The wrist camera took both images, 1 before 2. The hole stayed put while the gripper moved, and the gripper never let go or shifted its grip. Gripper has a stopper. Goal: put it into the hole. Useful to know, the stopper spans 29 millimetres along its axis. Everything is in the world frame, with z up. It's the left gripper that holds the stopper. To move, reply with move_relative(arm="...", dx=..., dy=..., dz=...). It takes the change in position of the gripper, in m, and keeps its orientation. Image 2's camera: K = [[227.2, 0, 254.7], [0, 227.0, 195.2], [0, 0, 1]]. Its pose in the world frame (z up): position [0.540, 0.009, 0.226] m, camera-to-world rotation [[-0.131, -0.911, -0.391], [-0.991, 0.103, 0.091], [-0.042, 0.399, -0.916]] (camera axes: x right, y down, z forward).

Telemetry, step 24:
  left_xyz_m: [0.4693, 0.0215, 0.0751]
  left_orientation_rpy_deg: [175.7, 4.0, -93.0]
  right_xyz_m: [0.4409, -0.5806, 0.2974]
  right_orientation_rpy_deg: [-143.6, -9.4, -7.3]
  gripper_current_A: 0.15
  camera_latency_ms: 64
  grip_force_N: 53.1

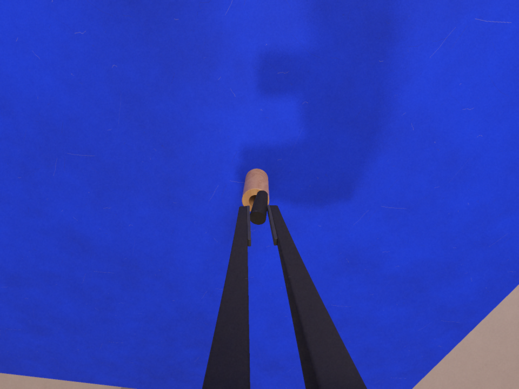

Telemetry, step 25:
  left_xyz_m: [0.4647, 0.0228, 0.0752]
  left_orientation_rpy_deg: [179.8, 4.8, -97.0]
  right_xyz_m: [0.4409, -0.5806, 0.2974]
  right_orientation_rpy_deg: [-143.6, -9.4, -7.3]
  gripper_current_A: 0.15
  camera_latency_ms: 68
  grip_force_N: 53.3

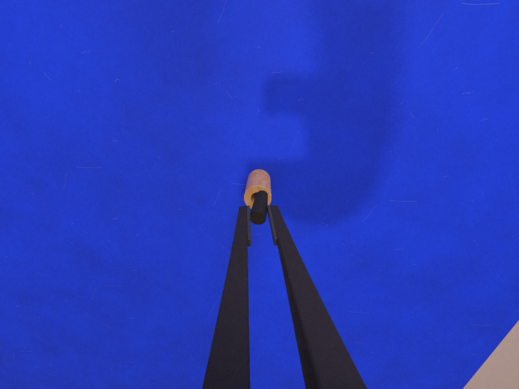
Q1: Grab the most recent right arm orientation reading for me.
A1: [-143.6, -9.4, -7.3]

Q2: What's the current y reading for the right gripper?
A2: -0.5806
